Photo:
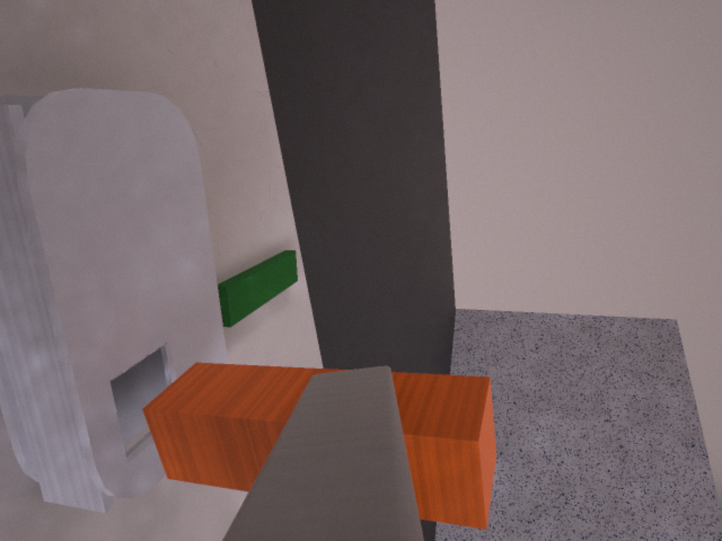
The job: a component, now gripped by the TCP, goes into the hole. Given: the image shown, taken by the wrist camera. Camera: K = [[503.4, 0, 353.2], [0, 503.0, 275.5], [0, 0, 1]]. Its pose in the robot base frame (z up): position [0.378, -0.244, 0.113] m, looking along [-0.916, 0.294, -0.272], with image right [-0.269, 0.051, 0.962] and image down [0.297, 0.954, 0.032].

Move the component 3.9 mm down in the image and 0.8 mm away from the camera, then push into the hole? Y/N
No. That move goes the wrong way. Swing the component's back end 7° away from the camera, pivoting on its tip. Twist it 5° clockwise, as seen from its back end. Move the component 3.9 mm up in the image and 0.8 mm away from the camera. Then push it straight in.

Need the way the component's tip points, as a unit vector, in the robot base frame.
[-0.08, 0.08, -0.99]

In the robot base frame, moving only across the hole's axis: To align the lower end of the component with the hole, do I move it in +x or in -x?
-x

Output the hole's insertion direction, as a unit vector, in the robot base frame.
[0.00, 0.00, -1.00]

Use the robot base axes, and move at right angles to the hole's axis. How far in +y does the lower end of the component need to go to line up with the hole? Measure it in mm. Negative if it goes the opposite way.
-2.7

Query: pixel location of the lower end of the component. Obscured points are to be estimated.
(182, 418)

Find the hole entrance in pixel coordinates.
(149, 398)

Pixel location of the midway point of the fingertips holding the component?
(362, 430)

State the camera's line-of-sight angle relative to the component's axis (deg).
51°

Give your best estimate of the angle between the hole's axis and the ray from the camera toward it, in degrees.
54°

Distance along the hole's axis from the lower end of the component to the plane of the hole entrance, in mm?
11.5 mm

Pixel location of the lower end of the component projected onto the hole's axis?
(187, 402)

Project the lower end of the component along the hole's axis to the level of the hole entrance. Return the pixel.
(144, 413)

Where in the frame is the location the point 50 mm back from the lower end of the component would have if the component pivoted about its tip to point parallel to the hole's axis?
(369, 441)
